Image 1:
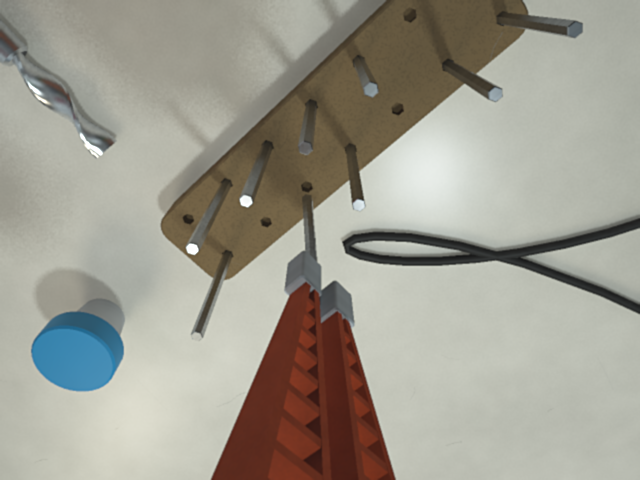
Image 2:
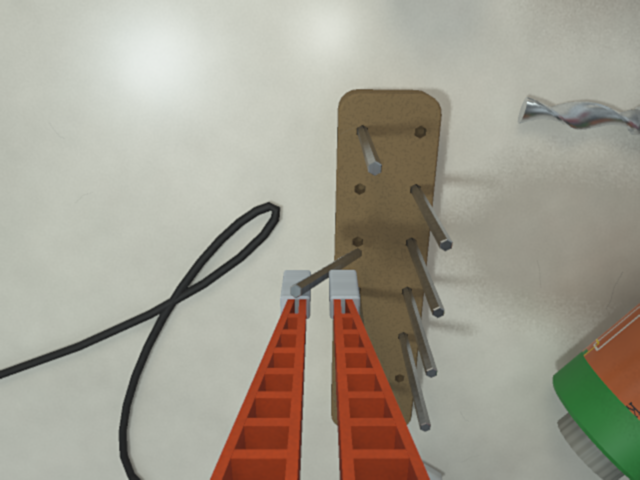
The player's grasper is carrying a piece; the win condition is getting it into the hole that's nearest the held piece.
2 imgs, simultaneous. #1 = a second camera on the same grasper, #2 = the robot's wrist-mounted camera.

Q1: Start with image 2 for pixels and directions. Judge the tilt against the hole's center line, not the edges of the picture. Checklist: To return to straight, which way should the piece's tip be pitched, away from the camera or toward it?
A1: The tip should be pitched 16° toward the camera.

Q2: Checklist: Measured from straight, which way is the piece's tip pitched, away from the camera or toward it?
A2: The tip is pitched 16° away from the camera.

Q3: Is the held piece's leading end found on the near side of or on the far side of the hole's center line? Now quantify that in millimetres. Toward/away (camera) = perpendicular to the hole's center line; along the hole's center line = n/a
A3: 0.1 mm to the far side

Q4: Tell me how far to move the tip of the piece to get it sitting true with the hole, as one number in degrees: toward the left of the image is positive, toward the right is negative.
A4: 18°
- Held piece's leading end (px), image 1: (307, 197)
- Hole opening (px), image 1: (306, 187)
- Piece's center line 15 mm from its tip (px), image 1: (309, 226)
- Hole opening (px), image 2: (357, 241)
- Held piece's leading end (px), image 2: (357, 252)
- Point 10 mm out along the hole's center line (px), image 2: (359, 251)
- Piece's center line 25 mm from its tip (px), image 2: (337, 265)
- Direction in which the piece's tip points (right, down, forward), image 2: [0.35, -0.15, 0.92]
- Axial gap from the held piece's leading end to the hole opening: 11.0 mm
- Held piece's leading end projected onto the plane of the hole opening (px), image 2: (356, 242)
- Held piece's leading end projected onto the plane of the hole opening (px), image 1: (308, 187)
